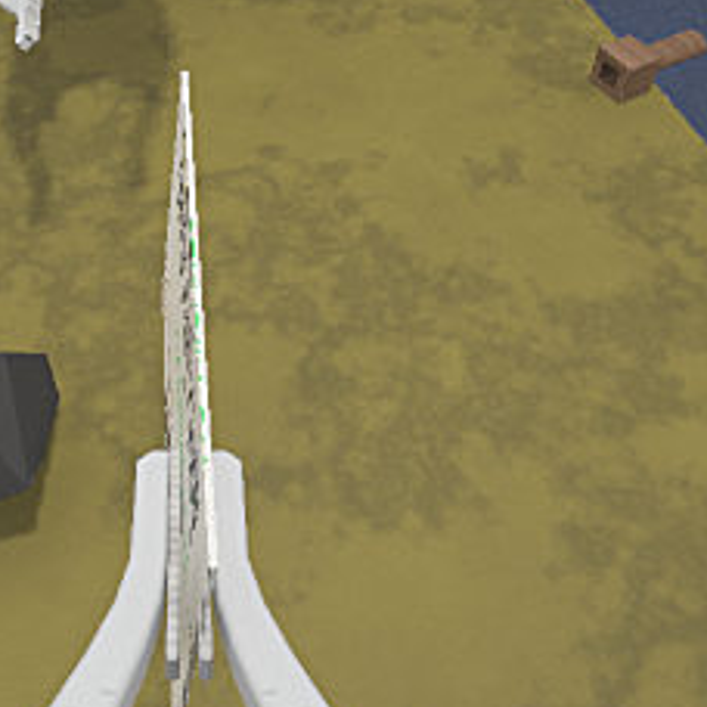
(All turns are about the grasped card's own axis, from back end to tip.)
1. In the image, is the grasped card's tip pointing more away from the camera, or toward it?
away
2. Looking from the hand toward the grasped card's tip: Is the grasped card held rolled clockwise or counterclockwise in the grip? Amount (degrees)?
clockwise, 4.6°
